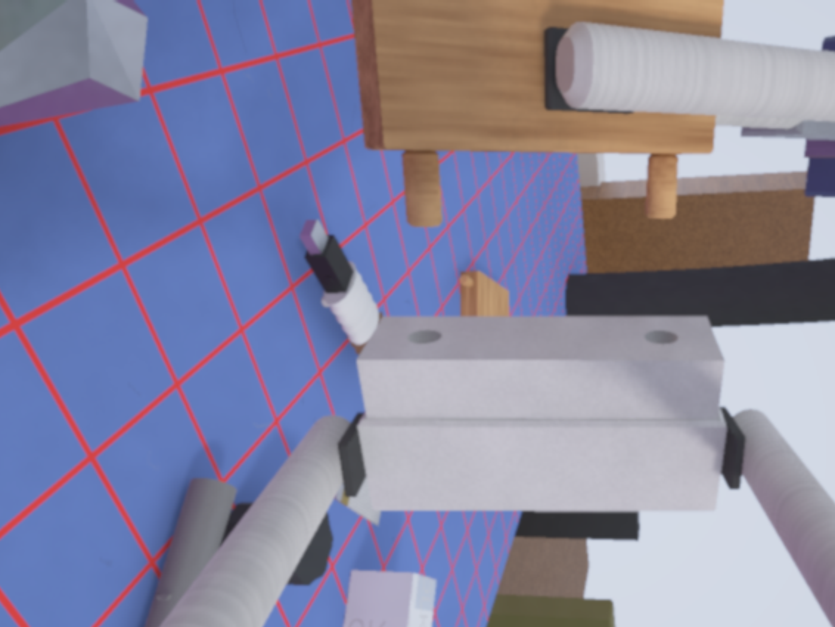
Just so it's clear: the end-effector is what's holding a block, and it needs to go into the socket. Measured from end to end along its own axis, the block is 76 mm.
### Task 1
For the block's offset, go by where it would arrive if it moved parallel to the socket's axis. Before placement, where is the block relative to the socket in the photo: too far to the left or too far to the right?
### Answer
It's too far to the right.

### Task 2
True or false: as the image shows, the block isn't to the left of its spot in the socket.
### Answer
True

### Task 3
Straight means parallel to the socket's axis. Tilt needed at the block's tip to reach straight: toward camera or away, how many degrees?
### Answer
Away, 11°

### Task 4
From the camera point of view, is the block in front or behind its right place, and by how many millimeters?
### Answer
In front, 2.4 mm
